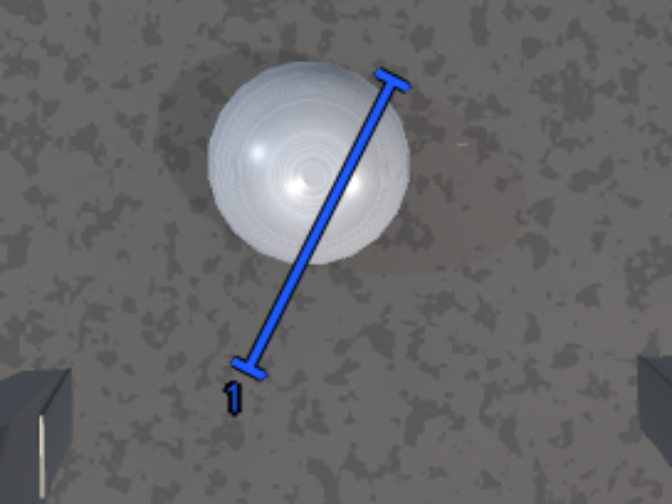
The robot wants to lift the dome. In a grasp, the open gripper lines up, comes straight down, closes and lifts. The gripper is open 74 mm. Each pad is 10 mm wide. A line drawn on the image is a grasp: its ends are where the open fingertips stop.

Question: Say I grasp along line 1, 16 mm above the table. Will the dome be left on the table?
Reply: Yes.
